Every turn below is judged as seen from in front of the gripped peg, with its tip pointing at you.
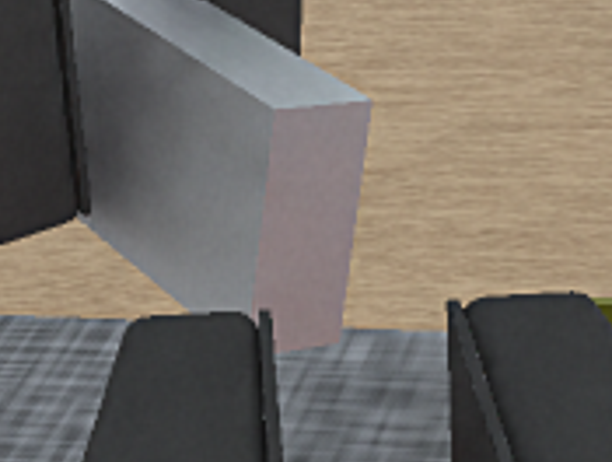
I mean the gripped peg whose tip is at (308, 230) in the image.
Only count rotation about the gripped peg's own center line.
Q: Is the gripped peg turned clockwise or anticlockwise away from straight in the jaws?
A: clockwise
